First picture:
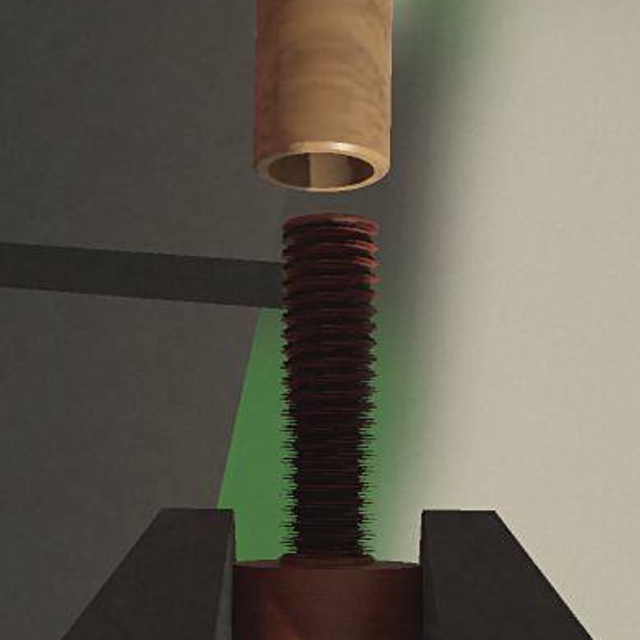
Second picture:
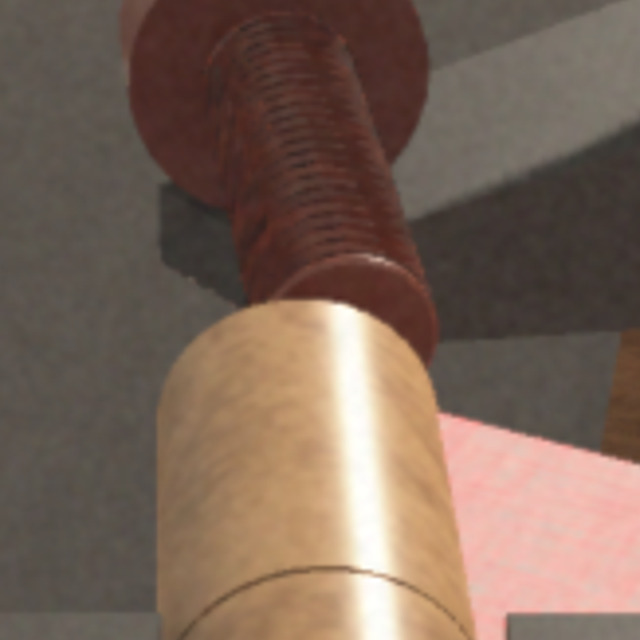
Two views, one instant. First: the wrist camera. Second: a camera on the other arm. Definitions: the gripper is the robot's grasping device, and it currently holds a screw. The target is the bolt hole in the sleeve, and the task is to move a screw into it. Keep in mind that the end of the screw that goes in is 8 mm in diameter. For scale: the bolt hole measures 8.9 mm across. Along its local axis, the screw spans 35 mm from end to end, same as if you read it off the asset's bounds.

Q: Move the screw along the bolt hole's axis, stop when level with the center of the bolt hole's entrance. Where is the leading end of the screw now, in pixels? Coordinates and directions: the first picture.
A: (330, 161)

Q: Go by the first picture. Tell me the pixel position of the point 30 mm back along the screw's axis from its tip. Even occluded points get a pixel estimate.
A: (327, 596)

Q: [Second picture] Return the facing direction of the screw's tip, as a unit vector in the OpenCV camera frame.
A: [0.12, 0.55, -0.83]

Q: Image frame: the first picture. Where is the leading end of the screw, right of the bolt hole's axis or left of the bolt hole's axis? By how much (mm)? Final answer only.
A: right, 0.8 mm

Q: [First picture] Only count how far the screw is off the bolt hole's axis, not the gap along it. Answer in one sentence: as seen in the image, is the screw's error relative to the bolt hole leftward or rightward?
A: Its error is rightward.

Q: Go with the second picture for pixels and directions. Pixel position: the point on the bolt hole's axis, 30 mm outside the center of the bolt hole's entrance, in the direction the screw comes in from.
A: (269, 122)

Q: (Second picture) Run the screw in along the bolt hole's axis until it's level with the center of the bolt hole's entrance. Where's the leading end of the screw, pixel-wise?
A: (356, 400)

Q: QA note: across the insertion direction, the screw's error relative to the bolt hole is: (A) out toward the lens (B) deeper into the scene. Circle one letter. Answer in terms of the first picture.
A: A

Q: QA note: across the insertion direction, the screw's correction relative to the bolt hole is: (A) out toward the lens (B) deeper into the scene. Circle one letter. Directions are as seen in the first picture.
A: B

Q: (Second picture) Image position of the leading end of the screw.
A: (348, 340)

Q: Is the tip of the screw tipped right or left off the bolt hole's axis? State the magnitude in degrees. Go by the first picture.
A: left, 1°

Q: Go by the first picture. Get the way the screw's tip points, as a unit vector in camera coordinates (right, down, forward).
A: [0.01, -1.00, 0.02]

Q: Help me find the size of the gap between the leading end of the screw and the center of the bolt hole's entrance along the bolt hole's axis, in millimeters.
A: 5.2 mm

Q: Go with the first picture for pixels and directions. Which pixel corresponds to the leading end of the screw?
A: (329, 224)

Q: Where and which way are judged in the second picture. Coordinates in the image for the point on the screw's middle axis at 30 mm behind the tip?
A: (274, 59)

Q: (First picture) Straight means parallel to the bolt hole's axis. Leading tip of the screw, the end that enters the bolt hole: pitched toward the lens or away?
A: Toward the lens

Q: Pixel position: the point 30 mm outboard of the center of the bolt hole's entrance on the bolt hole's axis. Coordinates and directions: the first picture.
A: (313, 532)

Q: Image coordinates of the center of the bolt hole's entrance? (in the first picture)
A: (320, 171)

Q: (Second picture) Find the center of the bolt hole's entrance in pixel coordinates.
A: (296, 419)
